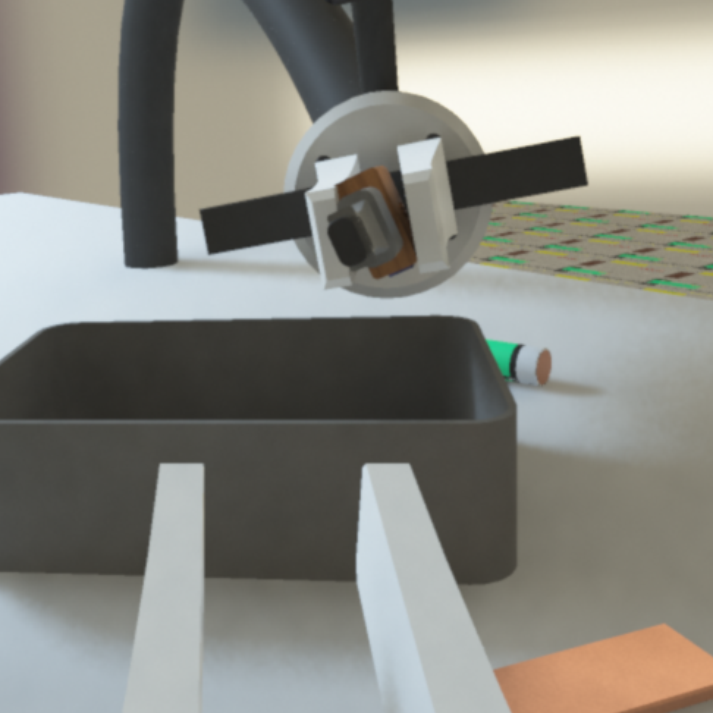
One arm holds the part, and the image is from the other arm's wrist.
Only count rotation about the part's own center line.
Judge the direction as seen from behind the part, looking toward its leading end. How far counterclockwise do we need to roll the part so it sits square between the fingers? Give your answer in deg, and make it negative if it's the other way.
14
